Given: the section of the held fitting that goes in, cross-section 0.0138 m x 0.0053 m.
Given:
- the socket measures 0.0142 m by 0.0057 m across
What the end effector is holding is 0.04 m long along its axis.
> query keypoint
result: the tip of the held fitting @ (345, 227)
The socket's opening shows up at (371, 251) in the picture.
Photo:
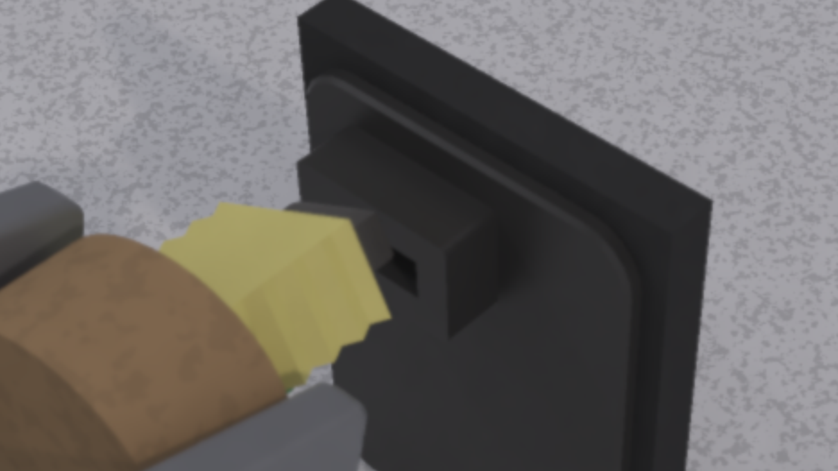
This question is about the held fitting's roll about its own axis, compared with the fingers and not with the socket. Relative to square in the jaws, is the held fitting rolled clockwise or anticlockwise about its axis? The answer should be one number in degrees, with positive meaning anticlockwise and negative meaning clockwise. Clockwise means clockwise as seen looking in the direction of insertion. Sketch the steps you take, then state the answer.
Across its leading end, its midline runs from (336, 206) to (353, 247)
Square in the fingers, that would run from (343, 209) to (346, 244)
So it's rolled about 26° anticlockwise
Final answer: 26
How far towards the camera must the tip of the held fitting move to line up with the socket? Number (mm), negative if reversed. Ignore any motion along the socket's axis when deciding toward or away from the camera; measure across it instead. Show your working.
Leading end at (345, 227), socket at (371, 251)
Gap along the axis ≈ 10.7 mm
Pushed straight in, it lands at (416, 174)
Its miss has a component of 81.3 px nearer to the camera
Scale that way ≈ 4.62 px/mm
Offset = 81.3 / 4.62 = 17.6 mm
Final answer: -17.6
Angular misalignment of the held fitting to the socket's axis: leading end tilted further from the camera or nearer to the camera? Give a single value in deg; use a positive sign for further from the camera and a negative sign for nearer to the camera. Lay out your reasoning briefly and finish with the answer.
If it were straight, the held fitting would be seen about 61° from end-on
It's seen about 61° from end-on
Its rear end leans 61 - 61 = 0°
Final answer: 0
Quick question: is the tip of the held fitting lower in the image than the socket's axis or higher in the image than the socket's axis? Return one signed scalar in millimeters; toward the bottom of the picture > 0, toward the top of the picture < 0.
-3.8
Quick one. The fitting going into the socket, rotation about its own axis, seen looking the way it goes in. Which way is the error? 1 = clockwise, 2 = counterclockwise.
2
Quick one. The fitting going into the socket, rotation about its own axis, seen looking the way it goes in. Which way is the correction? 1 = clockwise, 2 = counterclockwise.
1
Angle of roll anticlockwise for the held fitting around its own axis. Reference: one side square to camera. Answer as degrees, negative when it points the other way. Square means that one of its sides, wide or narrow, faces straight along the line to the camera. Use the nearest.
-25
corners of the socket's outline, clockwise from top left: (326, 204), (416, 262), (418, 298), (329, 240)
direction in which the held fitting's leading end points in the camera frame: [0.71, -0.56, 0.44]
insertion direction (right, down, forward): [0.71, -0.56, 0.44]
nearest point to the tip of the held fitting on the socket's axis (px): (304, 301)
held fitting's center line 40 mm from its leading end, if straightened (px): (46, 446)
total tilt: 0°
